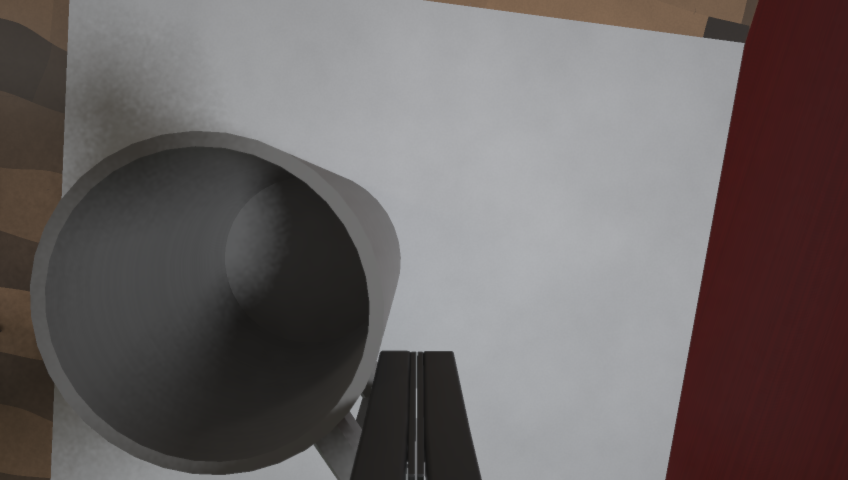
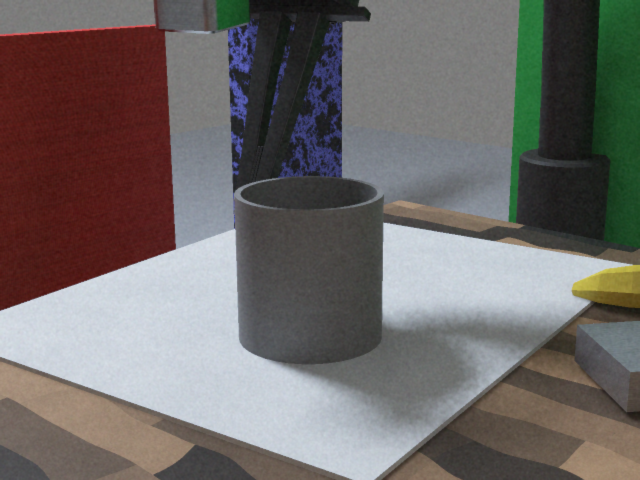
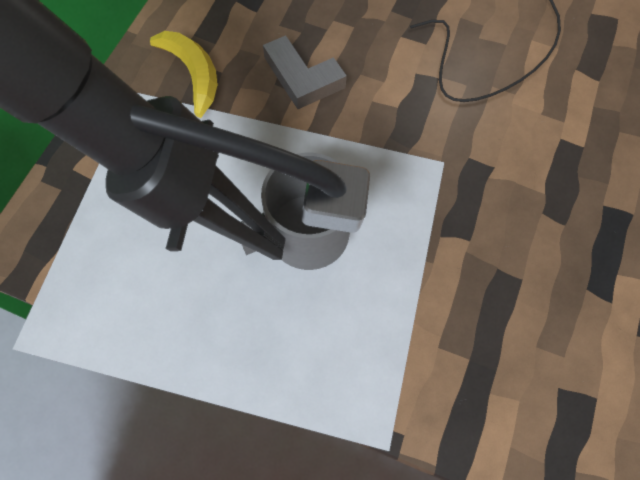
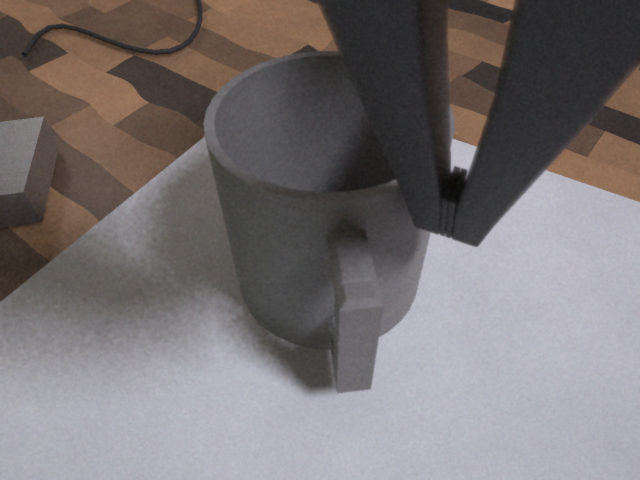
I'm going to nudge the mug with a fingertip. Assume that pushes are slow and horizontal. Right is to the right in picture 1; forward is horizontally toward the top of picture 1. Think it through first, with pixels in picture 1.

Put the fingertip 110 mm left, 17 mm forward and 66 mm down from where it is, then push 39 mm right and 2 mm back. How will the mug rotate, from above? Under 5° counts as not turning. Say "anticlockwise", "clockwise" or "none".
Center of mass: (292, 286)
Path: (173, 266) to (261, 271)
The line of the push goes through the center of mass.
That leaves almost no lever to turn it.
Answer: none
